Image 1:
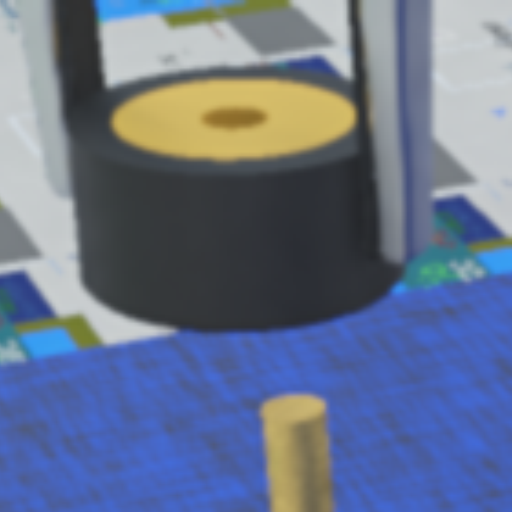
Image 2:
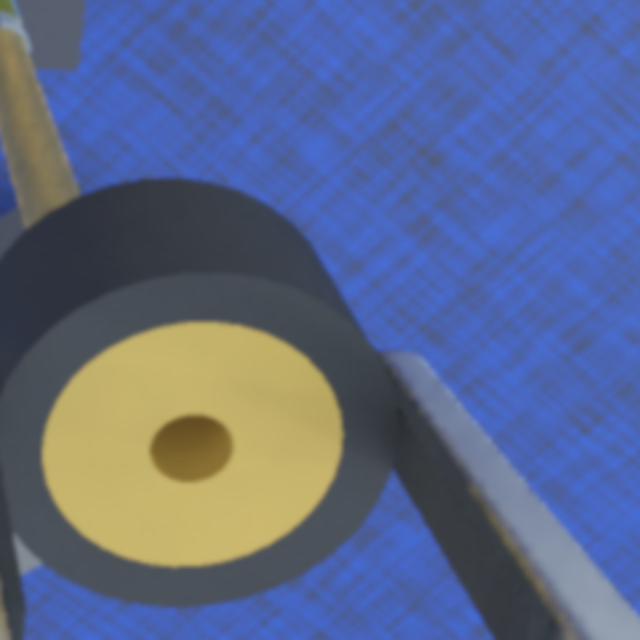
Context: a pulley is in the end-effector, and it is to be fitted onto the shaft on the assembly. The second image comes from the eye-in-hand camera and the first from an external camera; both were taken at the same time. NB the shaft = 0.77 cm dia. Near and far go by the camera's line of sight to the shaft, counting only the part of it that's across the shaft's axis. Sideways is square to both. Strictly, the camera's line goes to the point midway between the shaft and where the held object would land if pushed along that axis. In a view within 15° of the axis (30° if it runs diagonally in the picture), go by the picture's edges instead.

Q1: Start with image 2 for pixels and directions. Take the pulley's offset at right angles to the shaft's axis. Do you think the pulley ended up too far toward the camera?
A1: No
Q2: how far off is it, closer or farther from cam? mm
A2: farther, 4.9 mm
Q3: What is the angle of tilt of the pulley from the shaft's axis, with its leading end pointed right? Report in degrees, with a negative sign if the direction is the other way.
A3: 1
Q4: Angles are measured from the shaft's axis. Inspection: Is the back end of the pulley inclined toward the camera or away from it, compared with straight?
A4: The back end is inclined 2° away from the camera.
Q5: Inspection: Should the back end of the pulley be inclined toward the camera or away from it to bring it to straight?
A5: The back end should be inclined 2° toward the camera.
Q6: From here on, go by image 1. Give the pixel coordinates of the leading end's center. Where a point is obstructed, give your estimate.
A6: (244, 275)
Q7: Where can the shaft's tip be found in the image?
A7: (293, 408)
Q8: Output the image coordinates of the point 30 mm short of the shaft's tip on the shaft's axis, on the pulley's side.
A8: (273, 173)
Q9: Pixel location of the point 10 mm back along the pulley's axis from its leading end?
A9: (239, 195)
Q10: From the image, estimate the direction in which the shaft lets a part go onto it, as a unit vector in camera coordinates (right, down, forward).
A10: [0.00, 0.85, 0.53]
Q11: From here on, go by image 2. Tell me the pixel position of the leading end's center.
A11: (151, 334)
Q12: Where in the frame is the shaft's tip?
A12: (65, 248)
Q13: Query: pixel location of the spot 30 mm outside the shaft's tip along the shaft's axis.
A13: (111, 391)
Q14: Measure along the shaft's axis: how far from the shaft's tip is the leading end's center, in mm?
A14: 15.1 mm
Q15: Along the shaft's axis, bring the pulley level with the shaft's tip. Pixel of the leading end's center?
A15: (124, 267)
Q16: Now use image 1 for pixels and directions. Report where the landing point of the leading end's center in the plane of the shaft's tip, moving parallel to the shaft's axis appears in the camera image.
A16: (254, 389)
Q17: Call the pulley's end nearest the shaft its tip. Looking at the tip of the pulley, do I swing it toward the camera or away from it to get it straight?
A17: Away
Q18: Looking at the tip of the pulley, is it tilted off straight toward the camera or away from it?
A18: Toward
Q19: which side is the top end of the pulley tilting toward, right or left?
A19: right
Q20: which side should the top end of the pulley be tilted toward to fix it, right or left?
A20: left
